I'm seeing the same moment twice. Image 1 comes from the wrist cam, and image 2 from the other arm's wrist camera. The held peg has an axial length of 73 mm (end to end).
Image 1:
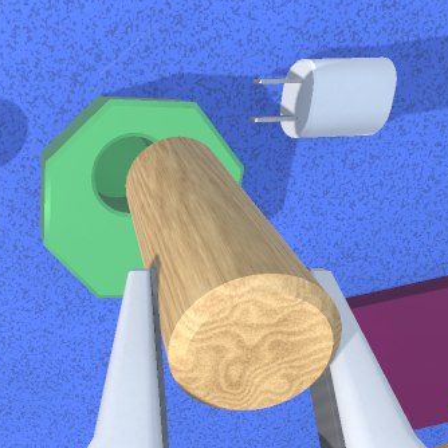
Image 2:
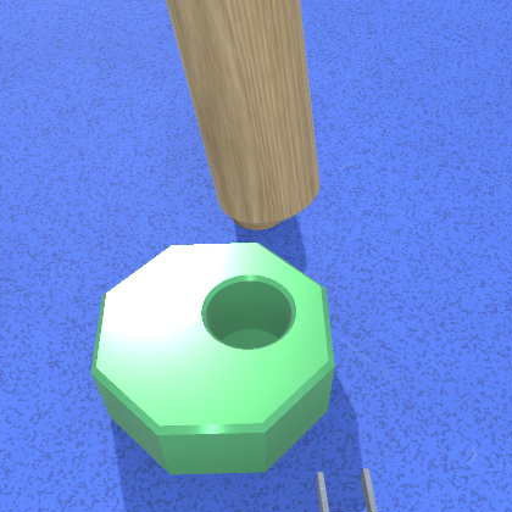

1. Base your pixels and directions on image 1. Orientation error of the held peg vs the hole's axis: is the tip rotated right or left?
right
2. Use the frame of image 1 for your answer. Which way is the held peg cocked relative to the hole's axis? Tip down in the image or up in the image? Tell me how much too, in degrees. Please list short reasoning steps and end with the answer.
Tip at (172, 182)
50 mm back along its center line: (218, 277)
If it were straight, that would be at (255, 238)
The difference has a component of 40.2 px down in the image
At about 5.51 px/mm, that's 40.2 / 5.51 = 7.3 mm
Its rear end leans asin(7.3 / 50) = 8° that way, so its tip points up in the image
Answer: up, 8°
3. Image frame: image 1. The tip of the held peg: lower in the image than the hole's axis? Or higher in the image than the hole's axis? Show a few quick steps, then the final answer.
Tip at (172, 182), hole at (132, 176)
Gap along the axis ≈ 44.1 mm
Pushed straight in, it lands at (135, 157)
Its miss has a component of 18.7 px up in the image
Scale that way ≈ 3.02 px/mm
Offset = 18.7 / 3.02 = 6.2 mm
Answer: higher
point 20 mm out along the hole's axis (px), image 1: (146, 188)
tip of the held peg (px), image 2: (269, 196)
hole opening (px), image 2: (248, 310)
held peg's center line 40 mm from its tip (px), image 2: (238, 24)
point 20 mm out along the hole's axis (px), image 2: (246, 265)
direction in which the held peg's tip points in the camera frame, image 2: [0.18, 0.62, 0.76]
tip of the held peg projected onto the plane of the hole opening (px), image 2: (269, 310)
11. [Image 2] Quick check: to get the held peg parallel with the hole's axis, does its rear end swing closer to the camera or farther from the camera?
closer
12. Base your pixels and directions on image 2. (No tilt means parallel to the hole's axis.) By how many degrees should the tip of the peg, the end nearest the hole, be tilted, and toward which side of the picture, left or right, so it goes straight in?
9° to the left
